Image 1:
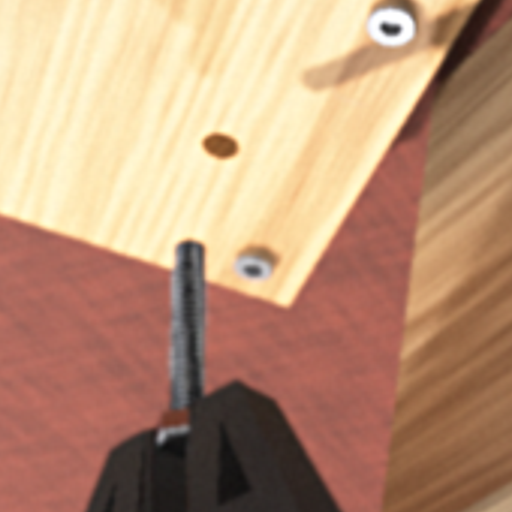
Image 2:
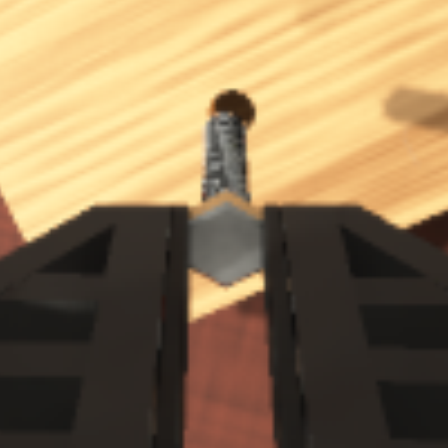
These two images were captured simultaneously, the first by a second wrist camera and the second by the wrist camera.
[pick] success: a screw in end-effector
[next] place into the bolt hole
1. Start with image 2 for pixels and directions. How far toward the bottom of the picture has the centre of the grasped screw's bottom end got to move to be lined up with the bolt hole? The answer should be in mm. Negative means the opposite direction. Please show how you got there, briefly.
Tip at (224, 130), bolt hole at (232, 113)
Gap along the axis ≈ 13.5 mm
Pushed straight in, it lands at (241, 96)
Its miss has a component of 17.3 px toward the top of the picture
Scale that way ≈ 12.46 px/mm
Offset = 17.3 / 12.46 = 1.4 mm
So: 1.4
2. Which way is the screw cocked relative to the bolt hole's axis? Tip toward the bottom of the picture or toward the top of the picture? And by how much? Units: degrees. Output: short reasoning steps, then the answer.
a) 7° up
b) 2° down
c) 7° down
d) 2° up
Tip at (224, 130)
20 mm back along its center line: (226, 247)
If it were straight, that would be at (191, 202)
The difference has a component of 43.7 px toward the bottom of the picture
At about 17.14 px/mm, that's 43.7 / 17.14 = 2.5 mm
Its tail end leans asin(2.5 / 20) = 7° that way, so its tip points toward the top of the picture
So: a
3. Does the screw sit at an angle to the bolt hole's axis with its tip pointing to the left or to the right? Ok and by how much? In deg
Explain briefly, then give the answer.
Tip at (224, 130)
20 mm back along its center line: (226, 247)
If it were straight, that would be at (191, 202)
The difference has a component of 35.6 px to the right
At about 17.63 px/mm, that's 35.6 / 17.63 = 2.0 mm
Its tail end leans asin(2.0 / 20) = 6° that way, so its tip points to the left
So: 6° left
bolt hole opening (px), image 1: (220, 146)
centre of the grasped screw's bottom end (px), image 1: (189, 247)
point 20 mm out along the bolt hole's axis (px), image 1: (182, 317)
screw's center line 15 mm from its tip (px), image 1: (187, 392)
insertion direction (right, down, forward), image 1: [0.17, -0.82, 0.55]
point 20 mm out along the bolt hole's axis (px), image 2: (204, 171)
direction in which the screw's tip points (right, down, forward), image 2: [0.11, -0.24, 0.96]
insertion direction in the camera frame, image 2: [0.21, -0.12, 0.97]
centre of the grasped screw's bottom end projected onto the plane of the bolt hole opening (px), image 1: (215, 134)
